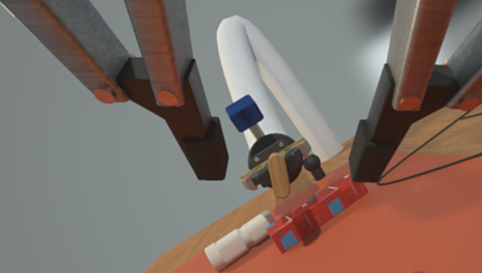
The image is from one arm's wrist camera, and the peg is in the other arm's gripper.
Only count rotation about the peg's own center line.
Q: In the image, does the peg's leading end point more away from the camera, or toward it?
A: toward
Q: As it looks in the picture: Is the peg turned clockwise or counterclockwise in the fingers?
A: clockwise
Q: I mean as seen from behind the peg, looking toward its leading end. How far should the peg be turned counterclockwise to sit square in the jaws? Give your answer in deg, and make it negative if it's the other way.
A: -21
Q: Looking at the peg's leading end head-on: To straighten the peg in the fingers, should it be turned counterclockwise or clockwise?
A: counterclockwise
